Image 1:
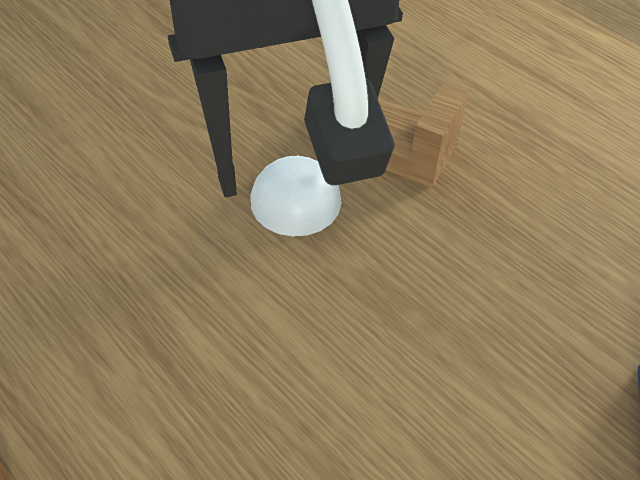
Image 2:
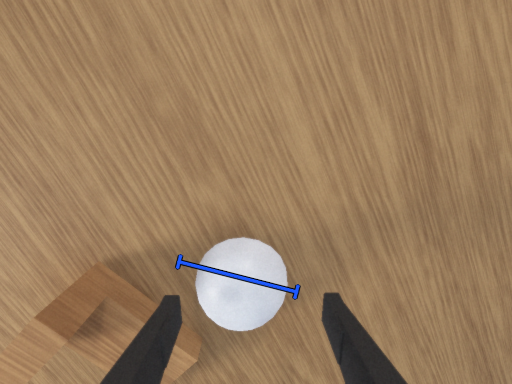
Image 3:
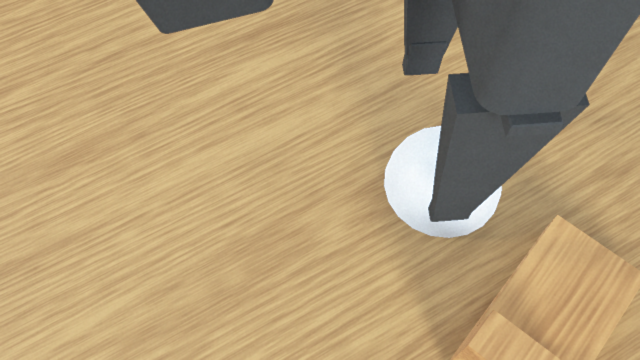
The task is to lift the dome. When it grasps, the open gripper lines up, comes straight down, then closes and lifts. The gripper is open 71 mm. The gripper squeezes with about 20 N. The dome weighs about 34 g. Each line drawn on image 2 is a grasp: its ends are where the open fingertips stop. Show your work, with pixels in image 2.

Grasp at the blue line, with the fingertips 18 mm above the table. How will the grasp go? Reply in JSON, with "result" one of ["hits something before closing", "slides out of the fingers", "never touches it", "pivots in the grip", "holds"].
Open fingertips: (179, 261) and (296, 291)
Way in: clear.
The fingers overlap it by 11 mm from their tips.
They meet a corner or a slope.
That's too steep for friction to hold.
Answer: {"result": "slides out of the fingers"}
